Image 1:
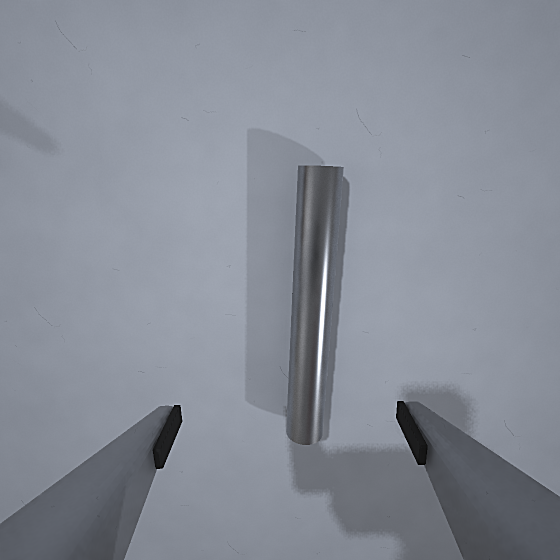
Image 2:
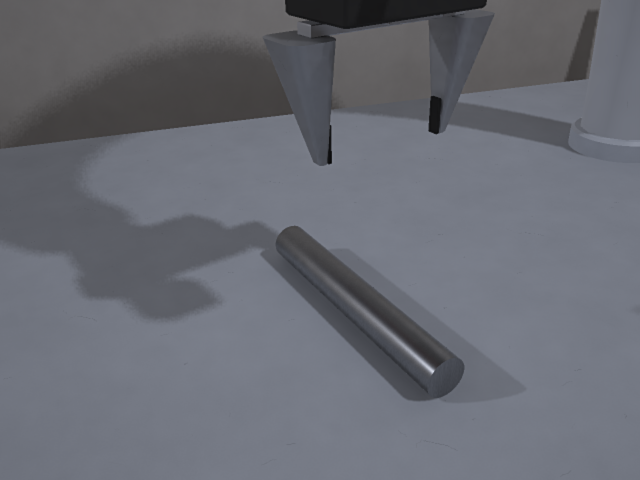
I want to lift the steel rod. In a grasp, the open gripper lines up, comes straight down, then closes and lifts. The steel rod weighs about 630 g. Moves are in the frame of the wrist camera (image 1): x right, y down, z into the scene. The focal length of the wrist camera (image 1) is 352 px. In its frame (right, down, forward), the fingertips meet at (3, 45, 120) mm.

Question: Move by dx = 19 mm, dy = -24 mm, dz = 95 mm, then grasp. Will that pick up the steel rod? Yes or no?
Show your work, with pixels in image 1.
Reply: Open fingertips: (256, 314) and (376, 311)
Their height above the table: 12 mm
Way in: clear.
The fingers overlap it by 13 mm from their tips.
Width at the pads: 25 mm
Once gripped, the pads press on it head-on.
Weight: about 630 g
Center of mass: (311, 314), 1 mm horizontally from the middle of where it's gripped
The pads can hold that.
Answer: Yes

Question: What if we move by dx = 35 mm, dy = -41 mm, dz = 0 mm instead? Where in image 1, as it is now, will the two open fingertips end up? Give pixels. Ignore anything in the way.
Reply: (283, 292) and (498, 288)

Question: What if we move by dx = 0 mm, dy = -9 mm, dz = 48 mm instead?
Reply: (209, 356) and (362, 353)

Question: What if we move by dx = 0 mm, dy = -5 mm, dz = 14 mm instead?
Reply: (192, 385) and (383, 382)

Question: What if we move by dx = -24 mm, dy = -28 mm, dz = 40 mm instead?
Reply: (153, 317) and (313, 313)
